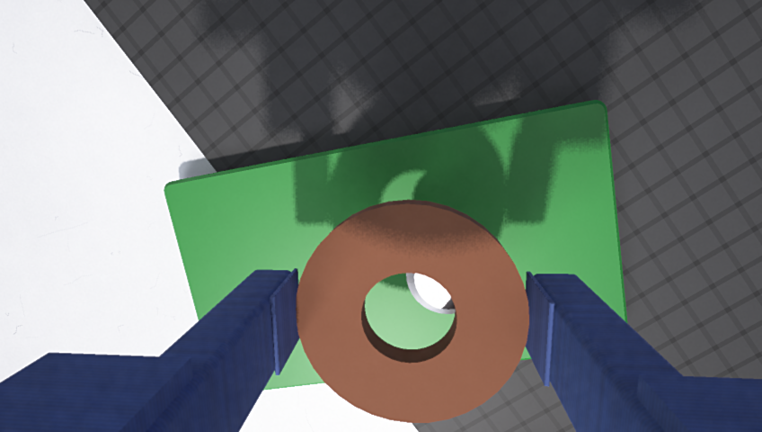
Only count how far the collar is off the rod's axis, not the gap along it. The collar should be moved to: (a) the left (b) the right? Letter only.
b
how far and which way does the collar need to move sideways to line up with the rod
9.3 mm right
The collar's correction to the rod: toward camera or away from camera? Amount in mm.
Toward camera, 4.8 mm.
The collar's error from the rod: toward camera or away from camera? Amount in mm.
Away from camera, 4.8 mm.
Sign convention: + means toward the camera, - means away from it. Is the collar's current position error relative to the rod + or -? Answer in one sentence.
The error is -.
